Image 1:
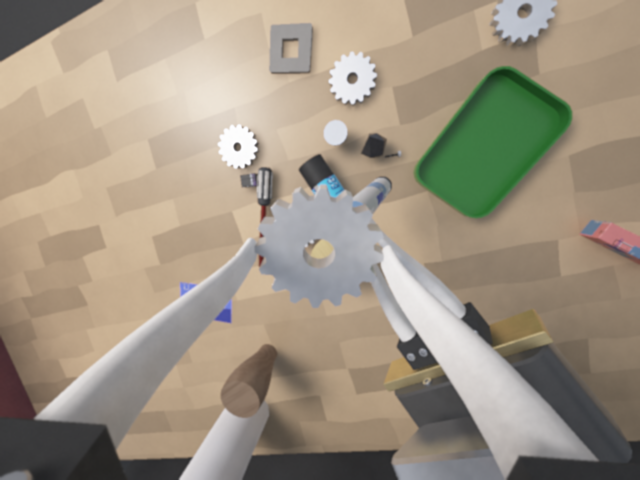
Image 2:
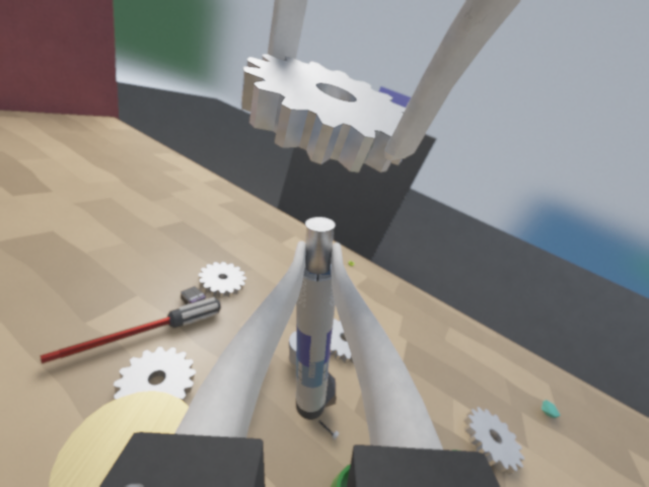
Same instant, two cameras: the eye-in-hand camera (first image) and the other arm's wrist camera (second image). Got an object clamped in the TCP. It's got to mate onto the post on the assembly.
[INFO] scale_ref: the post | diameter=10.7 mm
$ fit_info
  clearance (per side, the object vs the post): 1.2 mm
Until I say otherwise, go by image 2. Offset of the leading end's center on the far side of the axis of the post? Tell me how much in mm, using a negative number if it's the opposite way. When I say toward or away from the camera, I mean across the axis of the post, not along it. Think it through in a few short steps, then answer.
Image 2: leading end at [326, 123], post at [320, 224]
Image 1: leading end at [319, 244], post at [344, 225]
Let g be the gap along the axis, d the offset away from image 2's camera, and s the offset to the right in image 2
s ≈ 0.2 mm
In image 2 it looks 32.2 mm out along the axis: 0.89 g + 0.45 d = 32.2
In image 1 it looks -2.0 mm across the axis (right is positive): -0.99 d + 0.12 s = -2.0
Solving: g = 35.1 mm, d = 2.0 mm
=> 2.0
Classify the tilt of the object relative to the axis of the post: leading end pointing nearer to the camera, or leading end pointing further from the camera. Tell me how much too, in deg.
Further, 14°
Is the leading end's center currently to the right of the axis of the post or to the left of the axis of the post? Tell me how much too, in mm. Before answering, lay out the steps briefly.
Leading end at [326, 123], post at [320, 224]
Gap along the axis ≈ 35.0 mm
Pushed straight on, it lands at [320, 221]
Its miss has a component of 0.6 px to the right
Scale that way ≈ 2.59 px/mm
Offset = 0.6 / 2.59 = 0.2 mm
=> Right, 0.2 mm
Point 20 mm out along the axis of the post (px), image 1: [332, 237]
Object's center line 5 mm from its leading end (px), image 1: [319, 249]
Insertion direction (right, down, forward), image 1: [0.39, -0.35, 0.85]
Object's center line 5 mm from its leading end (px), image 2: [331, 107]
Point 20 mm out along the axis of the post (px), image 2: [323, 172]
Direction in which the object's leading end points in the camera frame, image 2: [-0.29, 0.66, 0.69]
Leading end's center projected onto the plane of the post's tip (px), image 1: [342, 222]
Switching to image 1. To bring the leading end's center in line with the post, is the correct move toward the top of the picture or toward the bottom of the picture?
Down
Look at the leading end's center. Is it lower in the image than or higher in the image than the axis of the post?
Higher
